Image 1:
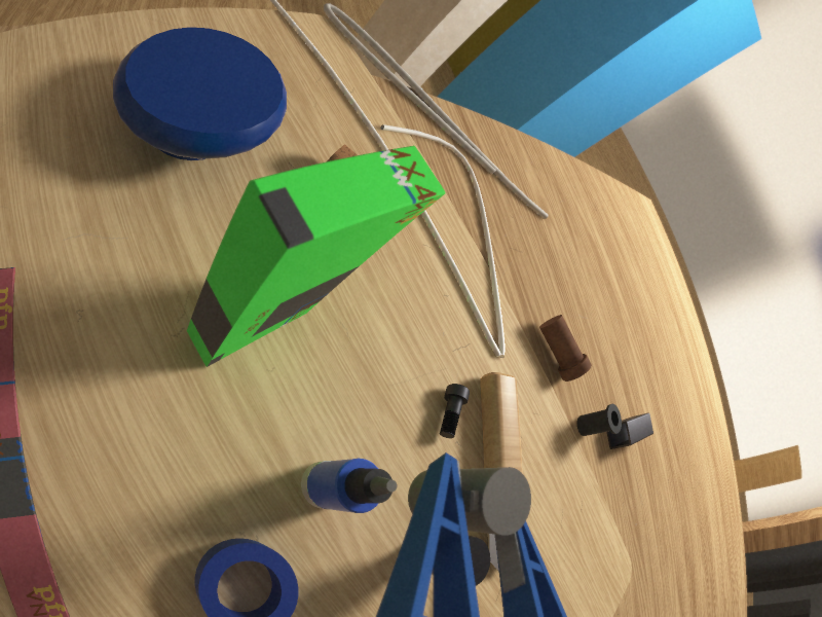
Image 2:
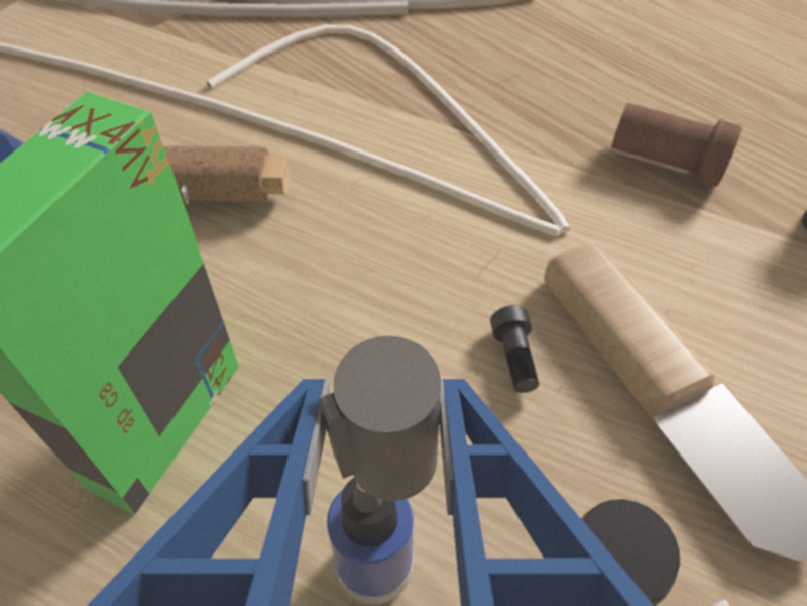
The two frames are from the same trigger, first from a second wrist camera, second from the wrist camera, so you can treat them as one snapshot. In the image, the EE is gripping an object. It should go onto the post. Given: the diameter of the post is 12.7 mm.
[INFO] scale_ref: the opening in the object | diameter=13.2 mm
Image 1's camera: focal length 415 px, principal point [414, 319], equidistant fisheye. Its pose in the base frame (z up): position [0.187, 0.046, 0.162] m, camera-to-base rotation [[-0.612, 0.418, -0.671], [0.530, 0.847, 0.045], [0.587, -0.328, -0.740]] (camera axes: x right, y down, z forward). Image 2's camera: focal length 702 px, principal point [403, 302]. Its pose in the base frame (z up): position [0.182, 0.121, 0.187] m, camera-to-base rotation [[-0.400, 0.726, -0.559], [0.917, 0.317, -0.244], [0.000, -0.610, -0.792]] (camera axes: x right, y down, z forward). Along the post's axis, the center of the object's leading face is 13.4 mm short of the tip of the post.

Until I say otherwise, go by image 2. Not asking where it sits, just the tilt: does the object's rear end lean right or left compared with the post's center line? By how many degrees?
2° left
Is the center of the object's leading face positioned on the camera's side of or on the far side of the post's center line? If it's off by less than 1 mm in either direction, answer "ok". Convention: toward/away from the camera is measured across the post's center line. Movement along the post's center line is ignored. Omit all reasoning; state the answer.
Camera's side
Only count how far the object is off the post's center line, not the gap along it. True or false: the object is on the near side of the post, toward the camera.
True
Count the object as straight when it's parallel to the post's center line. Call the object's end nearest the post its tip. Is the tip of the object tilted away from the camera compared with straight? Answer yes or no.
yes
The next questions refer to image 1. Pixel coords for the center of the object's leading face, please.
[431, 496]
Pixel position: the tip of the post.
[391, 485]
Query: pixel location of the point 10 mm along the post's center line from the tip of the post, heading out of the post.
[410, 485]
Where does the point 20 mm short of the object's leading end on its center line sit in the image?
[477, 500]
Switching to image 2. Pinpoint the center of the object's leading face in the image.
[393, 458]
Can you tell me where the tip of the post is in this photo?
[366, 483]
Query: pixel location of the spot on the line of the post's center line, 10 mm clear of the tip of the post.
[364, 461]
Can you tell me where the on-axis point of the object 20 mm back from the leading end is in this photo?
[389, 412]
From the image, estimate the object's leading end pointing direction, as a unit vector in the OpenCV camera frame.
[0.02, 0.56, 0.83]
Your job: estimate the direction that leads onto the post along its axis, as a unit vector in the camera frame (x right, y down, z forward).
[0.00, 0.61, 0.79]
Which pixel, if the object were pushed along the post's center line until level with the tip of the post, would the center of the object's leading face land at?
[394, 487]
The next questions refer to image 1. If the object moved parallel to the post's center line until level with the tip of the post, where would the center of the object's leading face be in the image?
[404, 496]
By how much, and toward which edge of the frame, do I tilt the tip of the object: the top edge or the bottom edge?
3° toward the bottom edge
